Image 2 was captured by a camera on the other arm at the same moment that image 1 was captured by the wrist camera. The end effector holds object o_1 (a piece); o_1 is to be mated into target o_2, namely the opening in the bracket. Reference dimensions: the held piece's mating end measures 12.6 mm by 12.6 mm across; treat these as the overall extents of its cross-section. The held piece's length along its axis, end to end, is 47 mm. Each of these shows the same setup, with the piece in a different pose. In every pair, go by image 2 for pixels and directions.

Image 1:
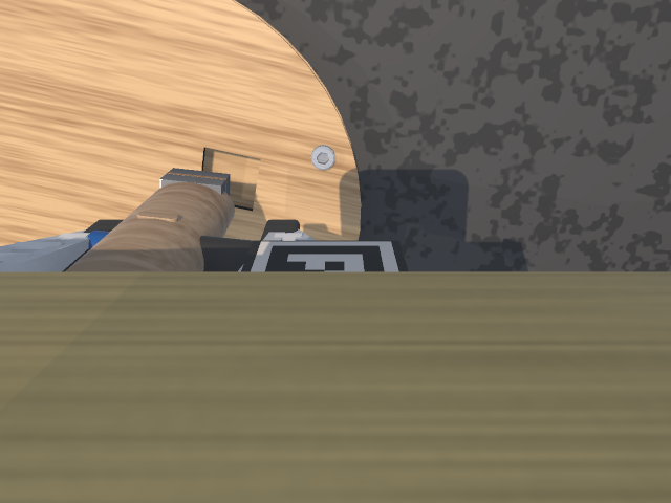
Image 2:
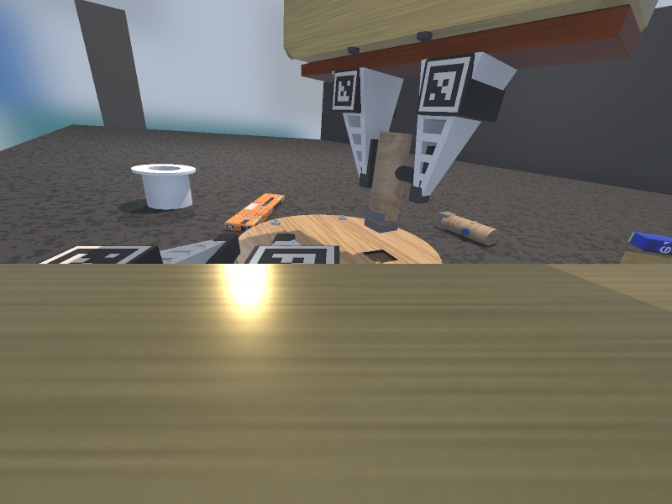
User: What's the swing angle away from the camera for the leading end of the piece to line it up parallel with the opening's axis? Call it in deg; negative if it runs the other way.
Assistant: 0
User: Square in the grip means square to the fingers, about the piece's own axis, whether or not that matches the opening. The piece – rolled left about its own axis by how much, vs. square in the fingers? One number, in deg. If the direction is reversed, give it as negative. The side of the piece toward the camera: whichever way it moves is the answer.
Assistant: 7
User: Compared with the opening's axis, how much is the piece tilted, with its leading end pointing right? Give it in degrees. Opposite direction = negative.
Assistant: 0
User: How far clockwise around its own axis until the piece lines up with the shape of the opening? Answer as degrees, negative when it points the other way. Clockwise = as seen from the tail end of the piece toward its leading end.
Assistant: 6
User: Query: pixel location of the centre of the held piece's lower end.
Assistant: (380, 228)
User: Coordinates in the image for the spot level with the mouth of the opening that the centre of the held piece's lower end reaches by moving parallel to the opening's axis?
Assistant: (376, 254)

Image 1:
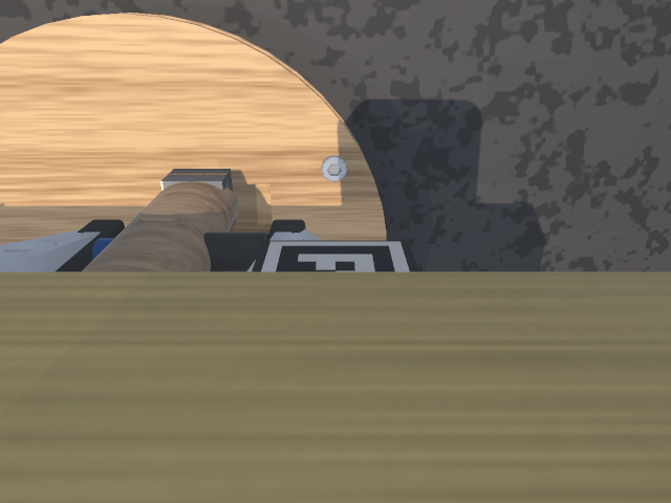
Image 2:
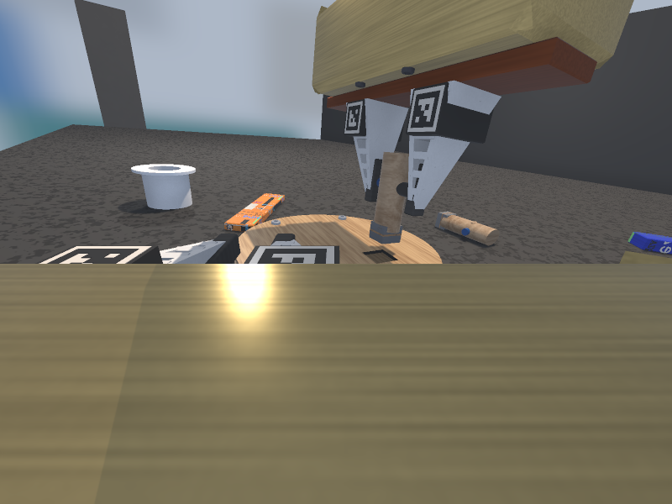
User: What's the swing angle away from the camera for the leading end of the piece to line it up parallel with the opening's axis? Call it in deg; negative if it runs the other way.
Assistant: 4
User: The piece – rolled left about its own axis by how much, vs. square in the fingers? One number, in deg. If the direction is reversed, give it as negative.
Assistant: 0
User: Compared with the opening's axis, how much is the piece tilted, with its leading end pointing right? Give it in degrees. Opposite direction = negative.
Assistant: 1
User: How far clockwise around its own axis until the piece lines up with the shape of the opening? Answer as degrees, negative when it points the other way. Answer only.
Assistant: 1
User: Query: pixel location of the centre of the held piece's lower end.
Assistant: (384, 240)
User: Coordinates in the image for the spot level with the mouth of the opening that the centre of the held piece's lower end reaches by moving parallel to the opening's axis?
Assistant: (382, 249)

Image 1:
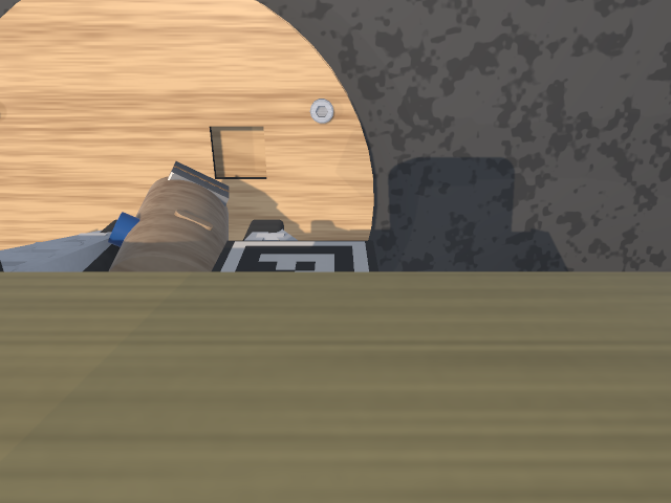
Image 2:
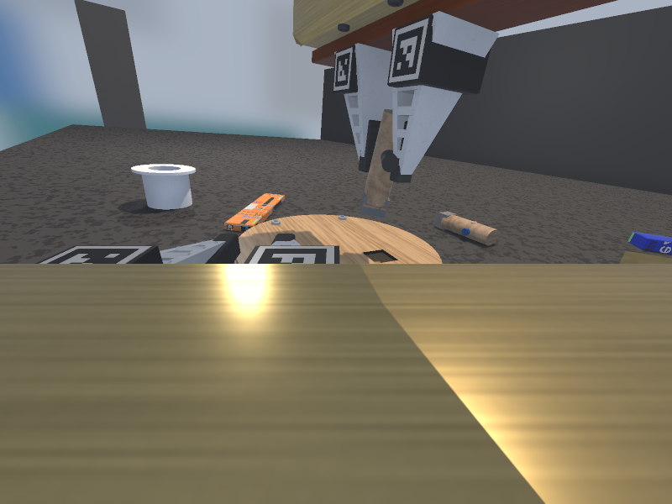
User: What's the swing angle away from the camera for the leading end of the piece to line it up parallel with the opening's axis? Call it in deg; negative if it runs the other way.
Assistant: -9
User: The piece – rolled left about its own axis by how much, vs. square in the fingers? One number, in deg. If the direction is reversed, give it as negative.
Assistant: 31
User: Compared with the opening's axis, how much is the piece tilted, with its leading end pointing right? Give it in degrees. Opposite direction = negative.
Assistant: -7
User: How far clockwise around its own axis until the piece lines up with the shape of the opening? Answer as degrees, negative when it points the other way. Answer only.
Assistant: -31
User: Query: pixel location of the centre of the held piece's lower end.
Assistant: (371, 210)
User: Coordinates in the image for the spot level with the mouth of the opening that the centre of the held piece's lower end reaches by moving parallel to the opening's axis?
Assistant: (366, 252)
